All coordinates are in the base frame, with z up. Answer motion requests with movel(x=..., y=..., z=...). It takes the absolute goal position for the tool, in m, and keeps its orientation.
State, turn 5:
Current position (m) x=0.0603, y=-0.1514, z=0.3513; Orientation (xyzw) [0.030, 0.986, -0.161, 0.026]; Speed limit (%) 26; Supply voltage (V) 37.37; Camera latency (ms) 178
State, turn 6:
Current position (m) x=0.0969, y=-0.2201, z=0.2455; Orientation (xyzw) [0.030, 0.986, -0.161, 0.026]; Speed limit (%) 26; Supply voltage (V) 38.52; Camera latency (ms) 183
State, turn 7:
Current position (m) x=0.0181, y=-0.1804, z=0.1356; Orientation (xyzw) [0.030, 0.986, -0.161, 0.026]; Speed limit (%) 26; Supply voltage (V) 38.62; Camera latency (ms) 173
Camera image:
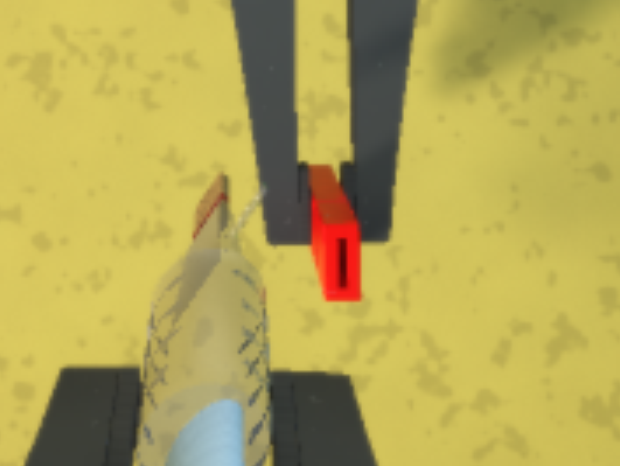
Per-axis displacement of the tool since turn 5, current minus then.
x=-0.0422, y=-0.0290, z=-0.2157
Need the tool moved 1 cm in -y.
movel(x=0.0181, y=-0.1904, z=0.1356)
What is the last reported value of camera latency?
173 ms
